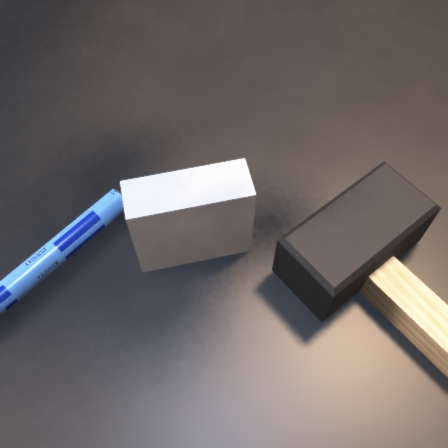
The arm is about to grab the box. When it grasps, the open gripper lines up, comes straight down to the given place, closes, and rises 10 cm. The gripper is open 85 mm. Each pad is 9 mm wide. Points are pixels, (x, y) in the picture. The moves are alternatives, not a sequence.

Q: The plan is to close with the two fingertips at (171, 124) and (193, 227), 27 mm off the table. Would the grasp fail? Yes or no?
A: Yes

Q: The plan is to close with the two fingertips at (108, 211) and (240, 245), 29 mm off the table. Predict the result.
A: It's held firmly, and lifts cleanly.

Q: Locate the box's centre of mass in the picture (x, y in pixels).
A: (190, 218)

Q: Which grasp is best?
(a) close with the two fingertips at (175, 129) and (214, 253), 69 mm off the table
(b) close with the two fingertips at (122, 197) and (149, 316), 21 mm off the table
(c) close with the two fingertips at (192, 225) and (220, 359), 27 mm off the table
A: (b)
